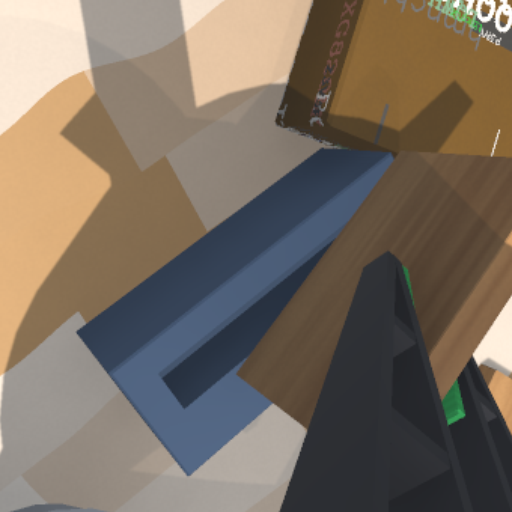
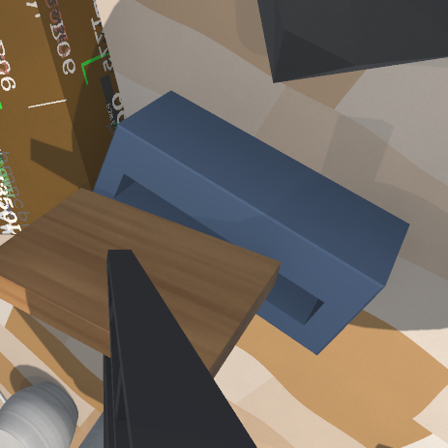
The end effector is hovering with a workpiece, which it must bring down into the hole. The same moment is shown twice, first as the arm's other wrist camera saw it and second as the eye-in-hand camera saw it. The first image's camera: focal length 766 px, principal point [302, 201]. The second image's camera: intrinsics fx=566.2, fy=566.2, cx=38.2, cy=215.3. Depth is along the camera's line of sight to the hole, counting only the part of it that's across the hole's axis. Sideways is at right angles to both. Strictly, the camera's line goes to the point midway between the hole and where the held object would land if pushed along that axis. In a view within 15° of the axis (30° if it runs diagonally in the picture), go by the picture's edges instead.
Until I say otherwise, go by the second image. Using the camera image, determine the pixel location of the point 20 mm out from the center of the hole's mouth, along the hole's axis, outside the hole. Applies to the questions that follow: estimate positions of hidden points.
[171, 289]
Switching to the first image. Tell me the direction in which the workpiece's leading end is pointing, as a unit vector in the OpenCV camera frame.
[-0.46, -0.09, 0.89]
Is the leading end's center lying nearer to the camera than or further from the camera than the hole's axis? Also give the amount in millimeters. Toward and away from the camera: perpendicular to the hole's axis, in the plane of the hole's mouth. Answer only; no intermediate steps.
further, 5 mm
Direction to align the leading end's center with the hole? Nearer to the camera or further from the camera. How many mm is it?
nearer, 5 mm
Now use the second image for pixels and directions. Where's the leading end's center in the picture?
[170, 231]
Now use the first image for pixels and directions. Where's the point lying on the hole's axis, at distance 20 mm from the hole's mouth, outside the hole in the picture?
[341, 321]
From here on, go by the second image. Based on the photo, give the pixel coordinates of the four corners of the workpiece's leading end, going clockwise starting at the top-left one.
[81, 187], [281, 261], [274, 284], [80, 208]
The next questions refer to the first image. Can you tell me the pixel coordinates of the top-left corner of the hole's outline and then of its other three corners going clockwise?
[157, 373], [381, 194], [400, 229], [184, 409]
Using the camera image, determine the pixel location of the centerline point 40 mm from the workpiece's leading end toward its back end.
[472, 316]
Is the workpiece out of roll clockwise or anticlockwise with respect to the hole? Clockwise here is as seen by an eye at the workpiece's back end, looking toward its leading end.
anticlockwise
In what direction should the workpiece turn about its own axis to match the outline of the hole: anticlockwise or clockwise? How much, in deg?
clockwise, 16°
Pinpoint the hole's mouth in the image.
[287, 296]
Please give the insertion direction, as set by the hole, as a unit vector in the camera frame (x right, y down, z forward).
[-0.46, -0.09, 0.89]
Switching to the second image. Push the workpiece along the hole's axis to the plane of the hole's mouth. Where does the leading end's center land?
[176, 225]
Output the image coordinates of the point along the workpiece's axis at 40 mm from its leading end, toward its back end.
[76, 324]
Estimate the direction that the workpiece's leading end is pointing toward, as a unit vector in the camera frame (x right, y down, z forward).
[0.61, -0.43, 0.66]
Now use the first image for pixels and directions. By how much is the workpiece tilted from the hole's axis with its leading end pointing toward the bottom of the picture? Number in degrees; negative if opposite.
0
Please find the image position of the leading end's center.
[332, 267]
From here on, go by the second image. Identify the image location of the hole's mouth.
[209, 245]
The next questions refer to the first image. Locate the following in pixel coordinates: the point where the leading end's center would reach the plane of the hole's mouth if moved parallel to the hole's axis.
[323, 264]
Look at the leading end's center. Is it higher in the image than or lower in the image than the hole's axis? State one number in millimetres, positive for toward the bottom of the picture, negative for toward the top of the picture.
-8
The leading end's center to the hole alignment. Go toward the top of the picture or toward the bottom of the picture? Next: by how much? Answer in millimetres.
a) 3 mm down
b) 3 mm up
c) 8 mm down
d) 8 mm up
c
